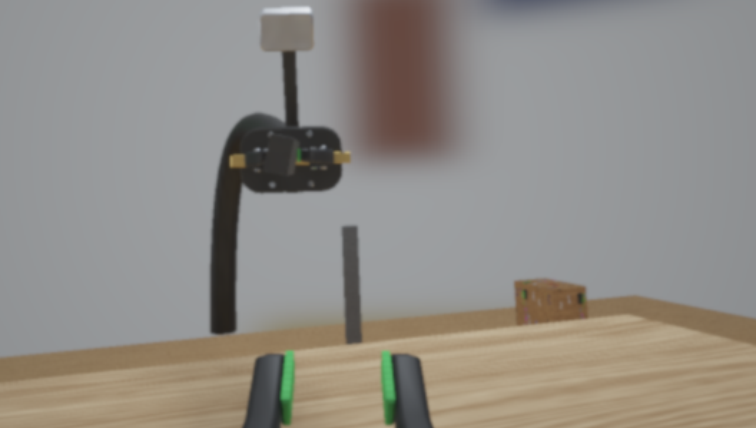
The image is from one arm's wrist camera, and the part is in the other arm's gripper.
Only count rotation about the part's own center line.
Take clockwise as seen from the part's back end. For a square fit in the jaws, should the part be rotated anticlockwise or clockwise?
clockwise

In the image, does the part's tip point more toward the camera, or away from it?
toward

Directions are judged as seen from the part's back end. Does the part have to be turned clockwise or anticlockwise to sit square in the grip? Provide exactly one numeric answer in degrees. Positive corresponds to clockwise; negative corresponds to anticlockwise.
12
